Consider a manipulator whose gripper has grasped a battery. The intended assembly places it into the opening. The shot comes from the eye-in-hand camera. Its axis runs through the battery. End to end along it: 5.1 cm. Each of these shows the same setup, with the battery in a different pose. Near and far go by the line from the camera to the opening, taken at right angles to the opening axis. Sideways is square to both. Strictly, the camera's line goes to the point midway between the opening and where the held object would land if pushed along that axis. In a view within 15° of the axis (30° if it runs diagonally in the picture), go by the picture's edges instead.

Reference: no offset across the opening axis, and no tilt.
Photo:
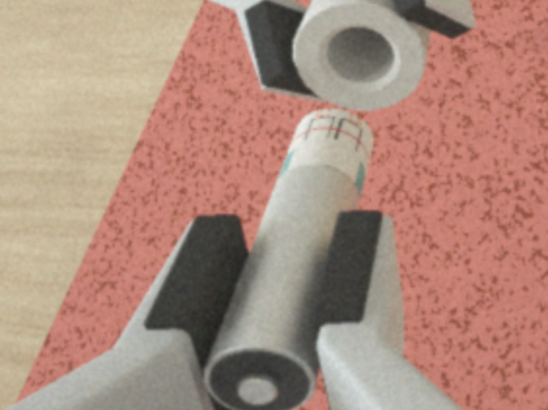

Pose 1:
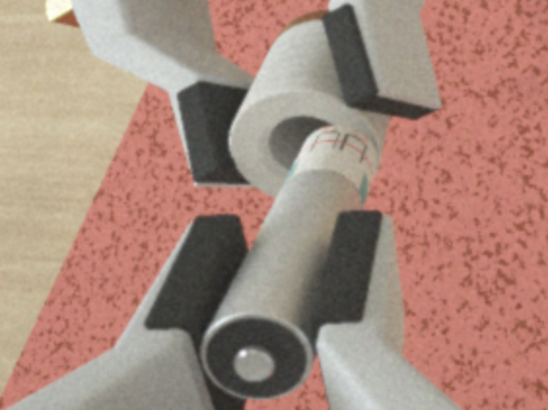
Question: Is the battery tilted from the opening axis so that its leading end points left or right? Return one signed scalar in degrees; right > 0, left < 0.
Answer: 4
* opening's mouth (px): (305, 151)
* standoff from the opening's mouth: 1.3 mm

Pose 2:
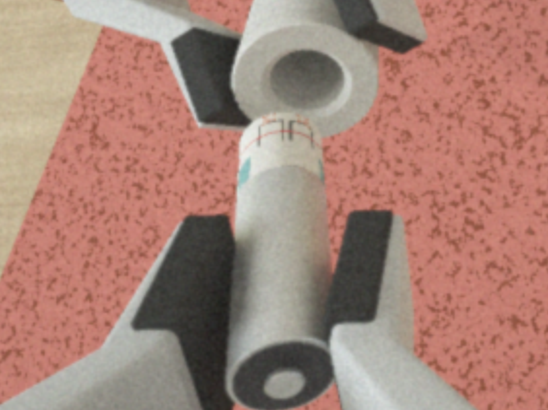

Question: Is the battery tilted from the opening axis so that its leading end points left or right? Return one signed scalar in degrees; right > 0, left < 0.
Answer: -6

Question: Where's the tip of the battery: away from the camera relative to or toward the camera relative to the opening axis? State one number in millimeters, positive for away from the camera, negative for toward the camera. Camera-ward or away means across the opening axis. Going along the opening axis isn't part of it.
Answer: 3.4
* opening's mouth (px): (307, 84)
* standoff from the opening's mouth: 14.7 mm

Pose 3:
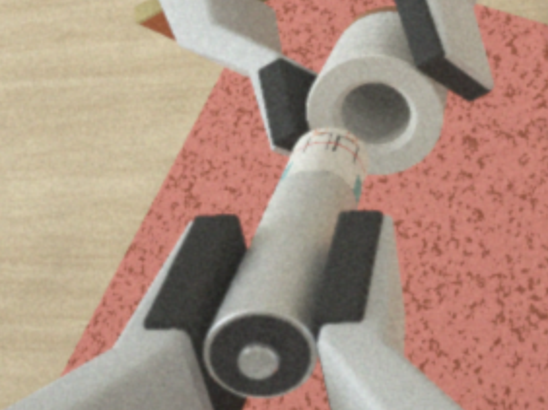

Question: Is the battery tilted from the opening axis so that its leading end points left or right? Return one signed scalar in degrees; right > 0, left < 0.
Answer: -2

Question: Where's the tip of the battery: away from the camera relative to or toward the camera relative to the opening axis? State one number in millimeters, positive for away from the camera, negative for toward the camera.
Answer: 2.8
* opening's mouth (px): (374, 117)
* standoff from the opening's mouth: 15.9 mm

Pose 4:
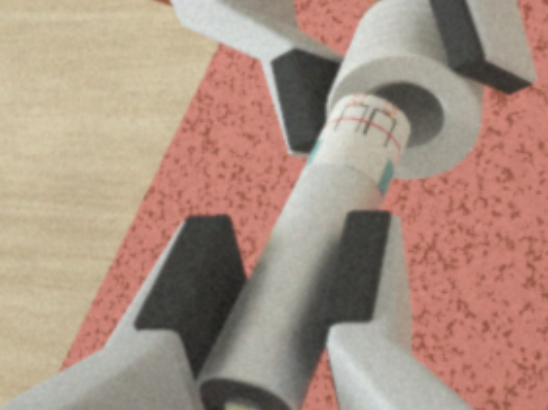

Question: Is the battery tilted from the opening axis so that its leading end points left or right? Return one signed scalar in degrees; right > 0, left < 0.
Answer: 6
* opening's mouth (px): (404, 120)
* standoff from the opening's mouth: 2.0 mm
